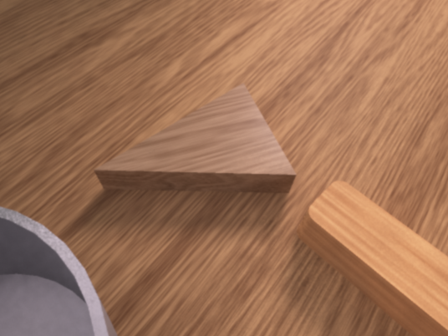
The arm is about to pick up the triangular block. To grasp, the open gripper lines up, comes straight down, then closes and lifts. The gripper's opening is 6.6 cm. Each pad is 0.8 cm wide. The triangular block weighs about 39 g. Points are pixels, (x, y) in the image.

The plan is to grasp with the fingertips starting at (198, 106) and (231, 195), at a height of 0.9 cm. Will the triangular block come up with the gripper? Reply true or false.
true
